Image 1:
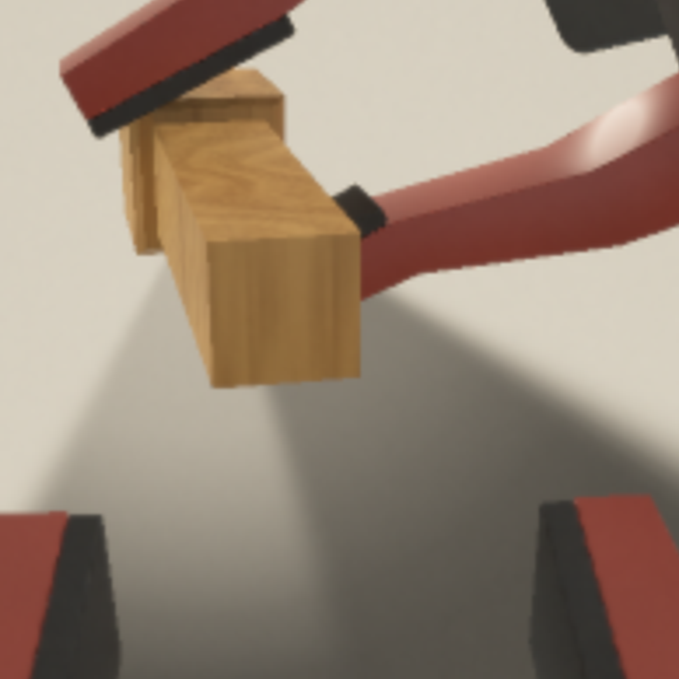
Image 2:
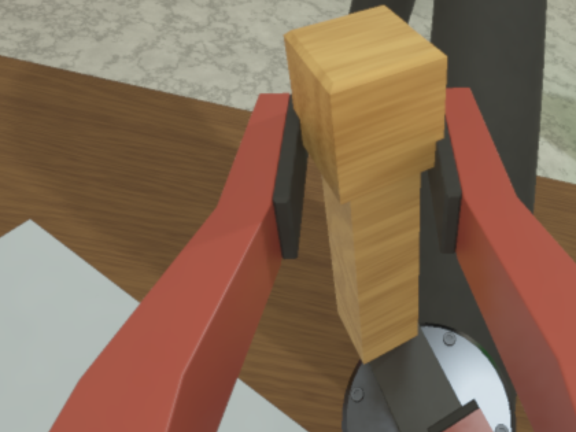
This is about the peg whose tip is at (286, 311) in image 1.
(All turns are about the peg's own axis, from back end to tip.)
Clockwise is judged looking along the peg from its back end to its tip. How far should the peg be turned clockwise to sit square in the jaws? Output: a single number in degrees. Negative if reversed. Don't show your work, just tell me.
26
